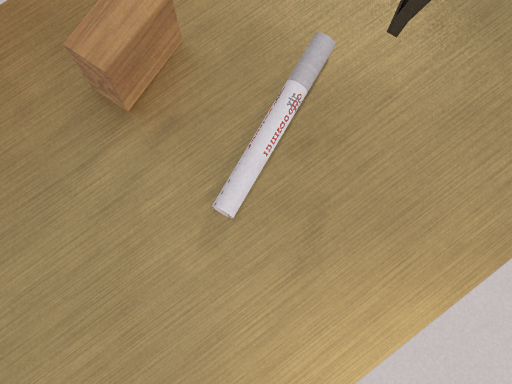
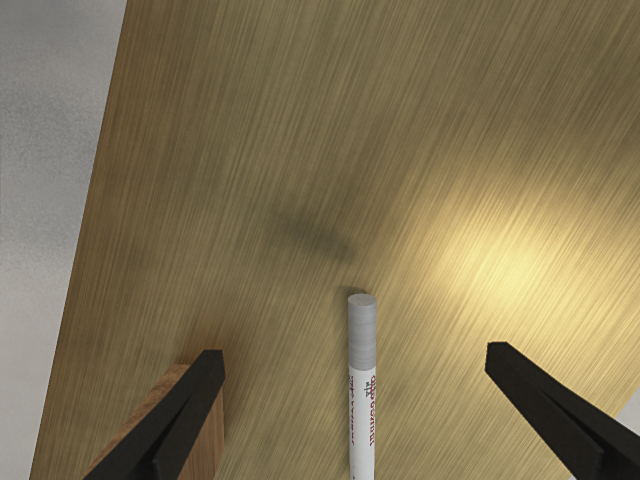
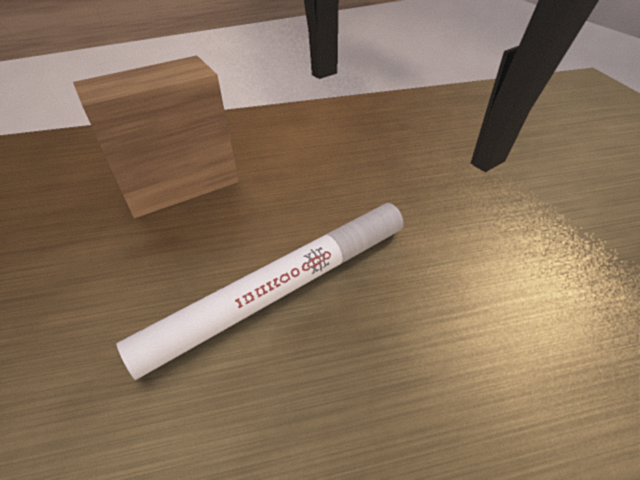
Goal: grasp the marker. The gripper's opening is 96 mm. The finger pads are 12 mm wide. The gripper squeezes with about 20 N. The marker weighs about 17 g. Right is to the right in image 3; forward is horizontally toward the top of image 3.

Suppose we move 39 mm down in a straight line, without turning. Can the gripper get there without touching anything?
Yes
